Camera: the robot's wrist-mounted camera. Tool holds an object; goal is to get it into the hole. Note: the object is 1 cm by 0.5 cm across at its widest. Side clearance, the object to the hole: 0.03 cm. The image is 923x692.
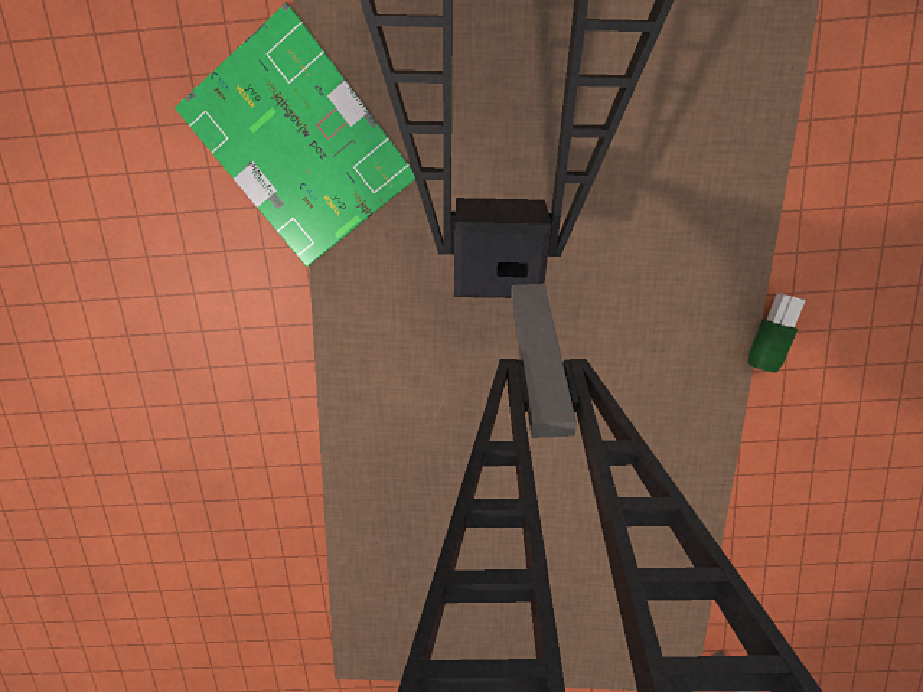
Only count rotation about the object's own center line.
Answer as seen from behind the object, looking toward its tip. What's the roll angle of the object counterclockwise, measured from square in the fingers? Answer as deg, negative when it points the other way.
4

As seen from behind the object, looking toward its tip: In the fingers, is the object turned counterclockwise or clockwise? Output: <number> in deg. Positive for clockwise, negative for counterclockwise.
-4

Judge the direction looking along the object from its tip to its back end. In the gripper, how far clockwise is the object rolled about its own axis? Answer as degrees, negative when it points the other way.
4
